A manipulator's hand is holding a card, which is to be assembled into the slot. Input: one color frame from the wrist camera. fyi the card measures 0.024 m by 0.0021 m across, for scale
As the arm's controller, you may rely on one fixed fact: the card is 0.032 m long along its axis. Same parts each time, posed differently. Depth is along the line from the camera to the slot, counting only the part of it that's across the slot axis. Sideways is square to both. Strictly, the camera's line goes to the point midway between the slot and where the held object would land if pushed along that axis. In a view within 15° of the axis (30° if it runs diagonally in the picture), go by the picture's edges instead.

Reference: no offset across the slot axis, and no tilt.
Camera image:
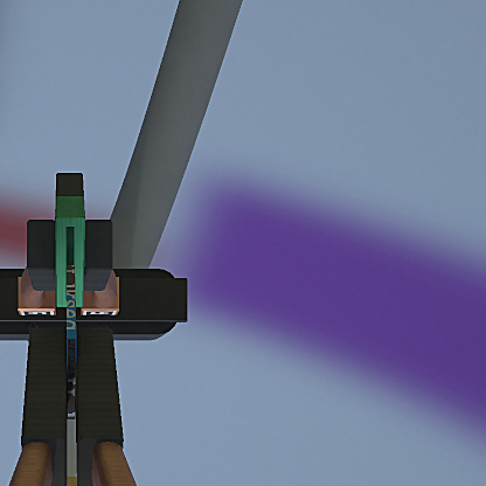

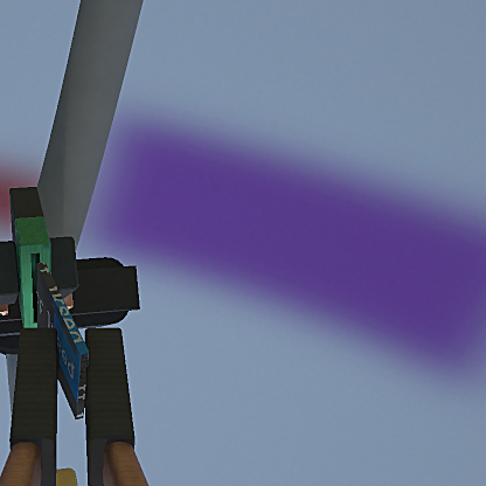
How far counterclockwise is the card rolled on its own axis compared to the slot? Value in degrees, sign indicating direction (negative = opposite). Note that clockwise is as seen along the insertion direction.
0.0
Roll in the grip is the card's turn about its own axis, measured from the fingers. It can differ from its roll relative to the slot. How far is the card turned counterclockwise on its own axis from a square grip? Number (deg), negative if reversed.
-1.8
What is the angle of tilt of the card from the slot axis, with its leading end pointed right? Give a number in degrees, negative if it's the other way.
-9.6

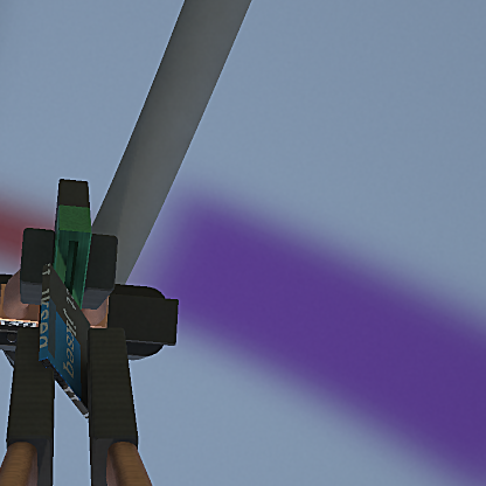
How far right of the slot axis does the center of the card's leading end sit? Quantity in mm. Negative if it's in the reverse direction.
0
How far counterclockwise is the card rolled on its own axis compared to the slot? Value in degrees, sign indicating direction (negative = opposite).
+32.1
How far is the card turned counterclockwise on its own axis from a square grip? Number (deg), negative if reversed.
+26.4
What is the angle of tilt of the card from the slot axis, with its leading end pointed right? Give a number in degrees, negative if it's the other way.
+0.3

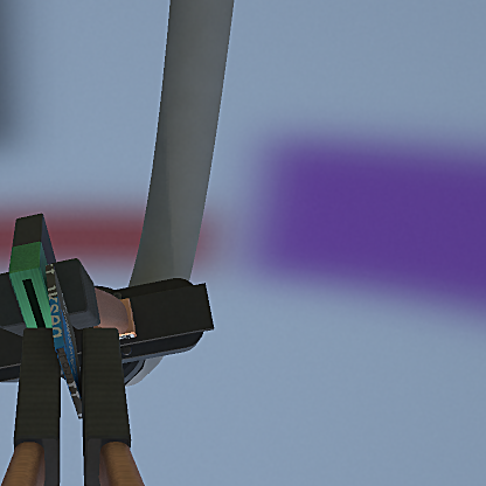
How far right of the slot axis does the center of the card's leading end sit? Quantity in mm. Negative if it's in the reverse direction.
+6
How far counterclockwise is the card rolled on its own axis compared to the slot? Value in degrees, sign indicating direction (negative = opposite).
+0.5
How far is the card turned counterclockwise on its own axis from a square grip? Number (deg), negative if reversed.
+13.4
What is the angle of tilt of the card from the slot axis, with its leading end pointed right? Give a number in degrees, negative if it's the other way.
-5.3

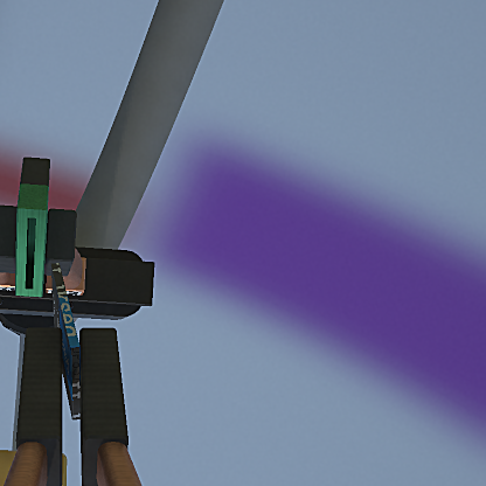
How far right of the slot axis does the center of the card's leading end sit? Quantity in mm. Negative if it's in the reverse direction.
+8
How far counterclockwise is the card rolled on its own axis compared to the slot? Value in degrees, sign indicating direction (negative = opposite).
+5.6
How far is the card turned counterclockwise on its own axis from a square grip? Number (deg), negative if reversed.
+1.5
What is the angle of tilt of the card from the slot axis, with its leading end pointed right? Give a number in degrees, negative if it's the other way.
-8.8

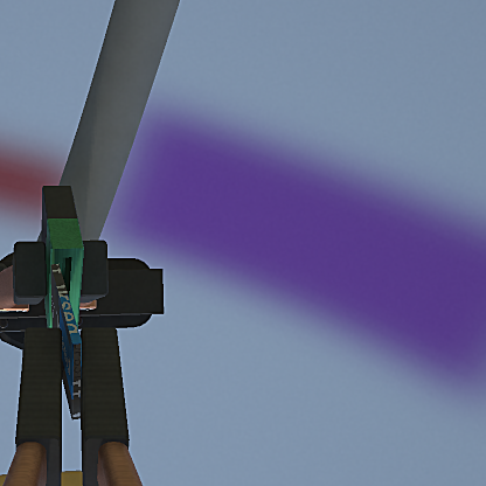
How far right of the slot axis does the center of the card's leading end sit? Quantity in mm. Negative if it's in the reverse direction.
-3
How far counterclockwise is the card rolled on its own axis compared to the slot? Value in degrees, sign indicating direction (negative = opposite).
+2.1
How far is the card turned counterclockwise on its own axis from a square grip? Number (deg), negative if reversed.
+0.1
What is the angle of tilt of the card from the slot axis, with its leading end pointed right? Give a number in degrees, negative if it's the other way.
-4.4

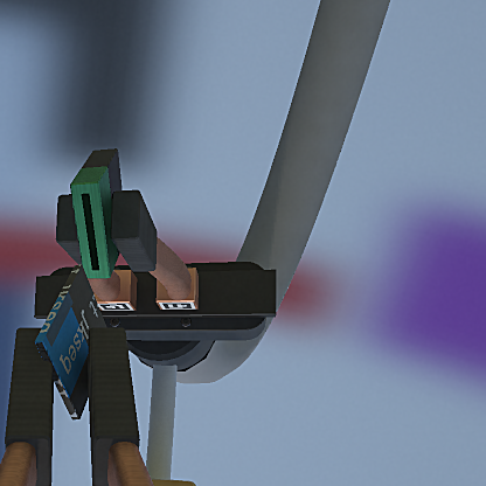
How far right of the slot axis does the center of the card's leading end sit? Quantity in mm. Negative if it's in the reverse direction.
+9
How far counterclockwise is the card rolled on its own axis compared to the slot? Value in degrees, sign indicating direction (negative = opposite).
+10.8
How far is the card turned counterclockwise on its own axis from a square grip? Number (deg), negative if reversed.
+21.4
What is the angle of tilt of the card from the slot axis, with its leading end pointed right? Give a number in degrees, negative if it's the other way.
+0.7

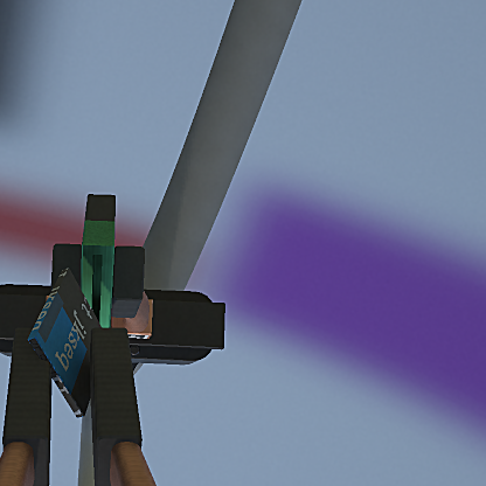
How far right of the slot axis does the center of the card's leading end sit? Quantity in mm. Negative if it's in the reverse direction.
-2
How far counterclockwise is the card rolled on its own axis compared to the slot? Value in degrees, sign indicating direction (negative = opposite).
+28.4
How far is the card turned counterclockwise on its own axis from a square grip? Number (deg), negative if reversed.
+28.3
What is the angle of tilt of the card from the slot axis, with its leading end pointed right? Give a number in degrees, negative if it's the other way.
+9.4
